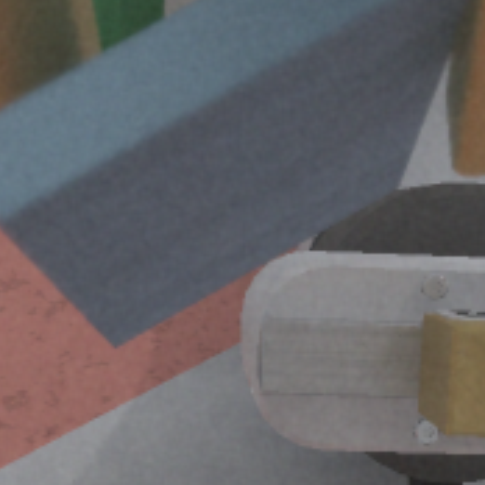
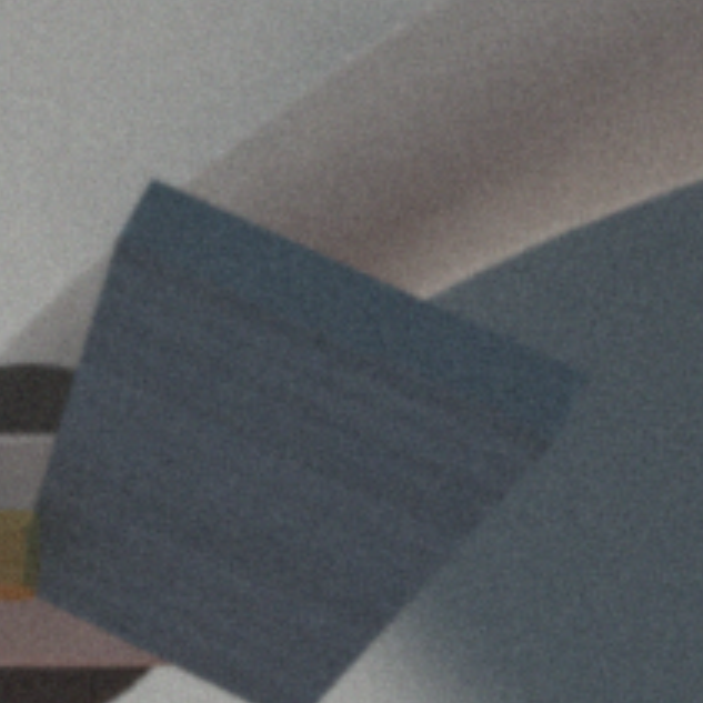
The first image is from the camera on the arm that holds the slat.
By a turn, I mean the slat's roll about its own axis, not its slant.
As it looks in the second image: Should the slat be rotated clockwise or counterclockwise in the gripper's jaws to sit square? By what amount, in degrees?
Counterclockwise, 28 degrees
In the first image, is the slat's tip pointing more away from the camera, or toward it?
Away
